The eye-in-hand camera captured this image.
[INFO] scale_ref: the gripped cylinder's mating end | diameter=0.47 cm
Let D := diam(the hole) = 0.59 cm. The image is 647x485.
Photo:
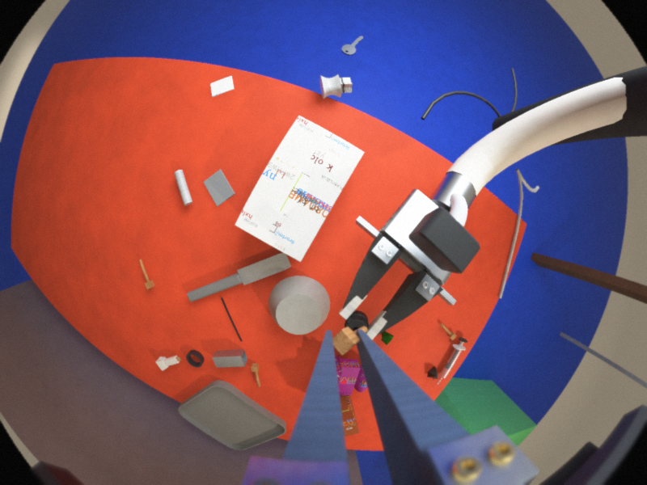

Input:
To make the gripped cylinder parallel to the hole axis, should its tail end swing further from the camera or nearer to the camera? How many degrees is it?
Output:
Further, 8 degrees

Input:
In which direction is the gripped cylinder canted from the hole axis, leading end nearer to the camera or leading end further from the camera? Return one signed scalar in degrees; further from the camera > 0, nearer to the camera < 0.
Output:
8

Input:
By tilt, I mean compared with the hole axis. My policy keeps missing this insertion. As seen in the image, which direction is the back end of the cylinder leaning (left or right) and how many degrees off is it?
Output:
Left, 15 degrees

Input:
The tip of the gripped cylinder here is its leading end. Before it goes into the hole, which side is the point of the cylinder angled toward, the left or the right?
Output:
It's angled toward the right.

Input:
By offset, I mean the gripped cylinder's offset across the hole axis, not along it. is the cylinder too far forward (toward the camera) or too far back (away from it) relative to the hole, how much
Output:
too far forward, 9.3 mm

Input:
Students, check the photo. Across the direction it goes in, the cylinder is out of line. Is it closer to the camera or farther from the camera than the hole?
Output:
Closer

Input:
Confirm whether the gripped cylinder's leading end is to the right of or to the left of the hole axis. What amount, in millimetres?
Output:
Right, 5.8 mm

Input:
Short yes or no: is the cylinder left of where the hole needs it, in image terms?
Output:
No

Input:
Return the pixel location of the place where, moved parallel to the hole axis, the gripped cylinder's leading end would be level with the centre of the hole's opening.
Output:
(363, 319)

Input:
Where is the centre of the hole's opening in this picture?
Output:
(356, 330)

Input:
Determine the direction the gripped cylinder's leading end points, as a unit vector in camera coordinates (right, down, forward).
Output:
[0.41, 0.21, 0.89]

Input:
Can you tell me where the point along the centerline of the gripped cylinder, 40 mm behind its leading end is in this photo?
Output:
(345, 340)

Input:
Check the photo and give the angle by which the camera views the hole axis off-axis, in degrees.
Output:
17 degrees

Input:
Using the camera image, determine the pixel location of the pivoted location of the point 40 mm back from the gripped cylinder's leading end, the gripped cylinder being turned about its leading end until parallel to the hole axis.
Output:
(364, 351)
